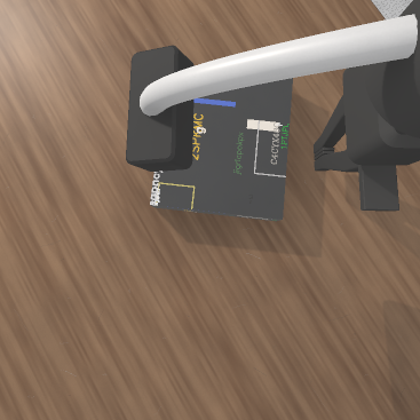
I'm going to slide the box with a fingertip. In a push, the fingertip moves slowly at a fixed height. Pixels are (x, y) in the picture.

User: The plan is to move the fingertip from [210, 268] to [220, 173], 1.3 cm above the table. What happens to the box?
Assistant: It slides along with almost no turn.

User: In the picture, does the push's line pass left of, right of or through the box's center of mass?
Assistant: Through it

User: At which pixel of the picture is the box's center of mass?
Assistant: [222, 142]

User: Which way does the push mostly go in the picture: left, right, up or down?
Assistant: up
